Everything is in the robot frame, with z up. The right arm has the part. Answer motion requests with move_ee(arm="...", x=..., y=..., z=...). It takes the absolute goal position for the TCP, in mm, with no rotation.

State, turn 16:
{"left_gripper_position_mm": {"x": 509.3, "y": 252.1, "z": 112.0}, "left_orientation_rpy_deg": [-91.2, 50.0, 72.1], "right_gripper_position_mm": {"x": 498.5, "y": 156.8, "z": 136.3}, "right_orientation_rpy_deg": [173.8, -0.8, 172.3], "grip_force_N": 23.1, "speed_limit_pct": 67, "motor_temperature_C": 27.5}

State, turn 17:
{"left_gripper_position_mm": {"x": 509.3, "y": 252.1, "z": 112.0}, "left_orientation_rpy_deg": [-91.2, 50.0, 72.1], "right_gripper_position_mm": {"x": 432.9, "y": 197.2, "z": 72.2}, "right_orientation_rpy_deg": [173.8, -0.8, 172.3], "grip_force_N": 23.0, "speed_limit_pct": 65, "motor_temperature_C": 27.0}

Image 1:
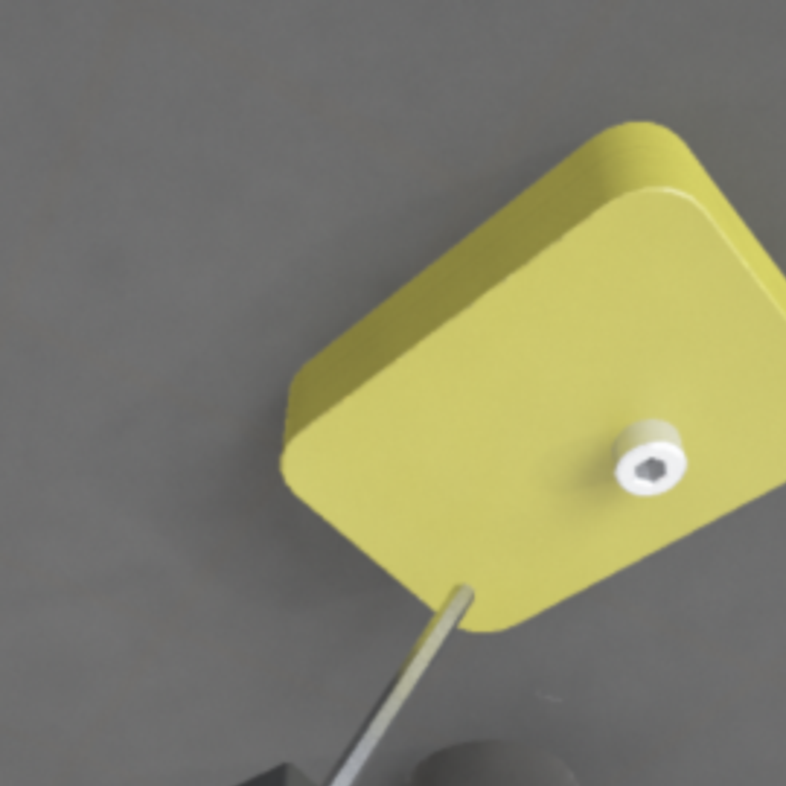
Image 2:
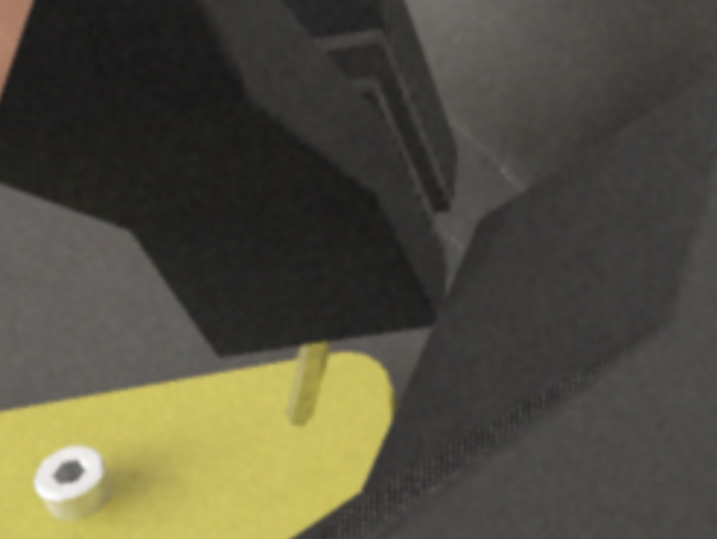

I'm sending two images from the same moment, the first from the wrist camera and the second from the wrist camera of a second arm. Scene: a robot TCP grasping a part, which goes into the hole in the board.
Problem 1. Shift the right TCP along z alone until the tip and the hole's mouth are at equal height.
move_ee(arm="right", x=432.9, y=197.2, z=69.8)
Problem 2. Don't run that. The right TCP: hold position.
move_ee(arm="right", x=432.9, y=197.2, z=72.2)
